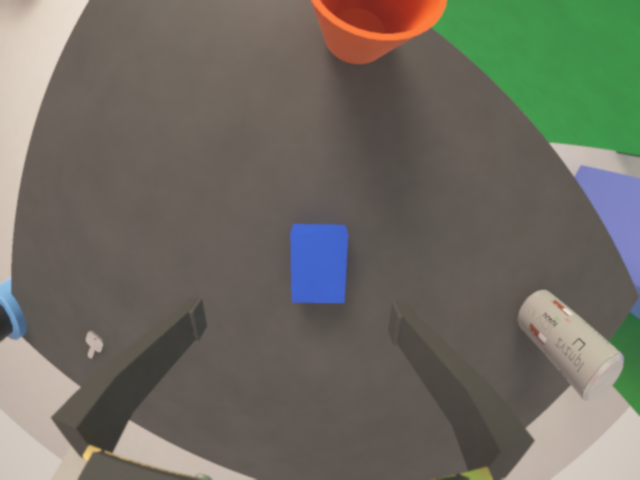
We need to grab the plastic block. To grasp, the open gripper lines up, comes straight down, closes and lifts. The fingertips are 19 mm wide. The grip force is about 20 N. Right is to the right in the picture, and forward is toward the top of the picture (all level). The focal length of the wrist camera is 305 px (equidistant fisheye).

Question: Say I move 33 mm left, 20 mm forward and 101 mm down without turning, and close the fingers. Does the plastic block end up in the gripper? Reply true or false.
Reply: false

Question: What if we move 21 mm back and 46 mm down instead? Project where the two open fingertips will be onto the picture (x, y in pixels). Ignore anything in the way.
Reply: (229, 303) and (373, 305)

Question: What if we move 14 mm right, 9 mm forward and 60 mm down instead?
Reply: (248, 258) and (391, 259)

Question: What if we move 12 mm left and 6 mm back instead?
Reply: (188, 320) and (368, 326)

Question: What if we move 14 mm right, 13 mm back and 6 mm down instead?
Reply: (233, 326) and (407, 327)
